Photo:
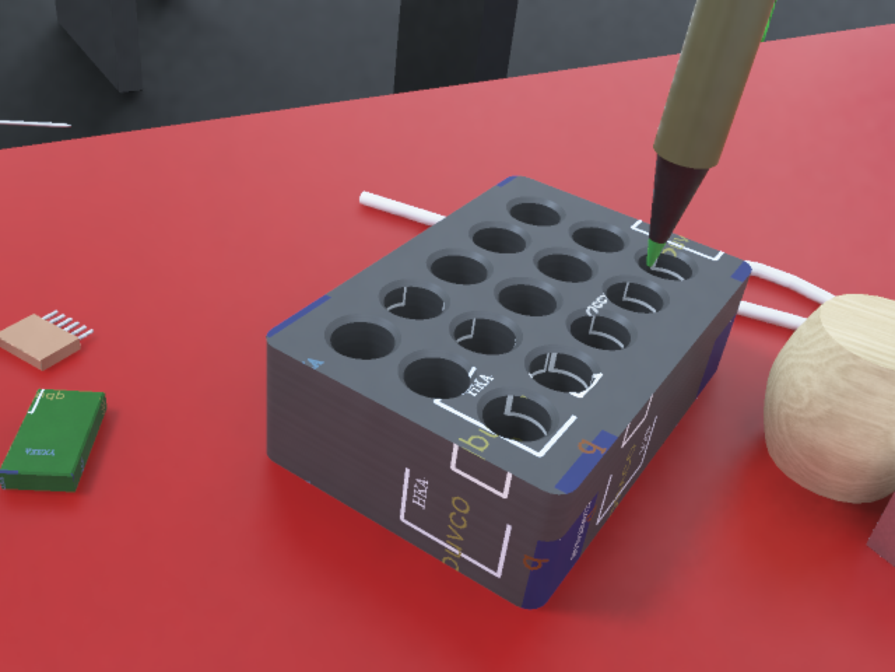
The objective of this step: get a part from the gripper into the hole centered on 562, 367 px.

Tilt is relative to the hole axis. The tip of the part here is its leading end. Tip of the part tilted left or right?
Left
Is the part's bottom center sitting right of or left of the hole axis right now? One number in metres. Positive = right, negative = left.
0.0157
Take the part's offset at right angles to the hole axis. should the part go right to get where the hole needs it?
no
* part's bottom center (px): [649, 265]
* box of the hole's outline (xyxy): [530, 348, 595, 388]
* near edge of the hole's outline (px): [557, 387]
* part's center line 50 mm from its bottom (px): [709, 80]
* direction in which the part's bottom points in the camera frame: [-0.15, 0.80, 0.59]
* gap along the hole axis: 0.0372 m
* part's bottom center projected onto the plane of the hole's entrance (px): [618, 377]
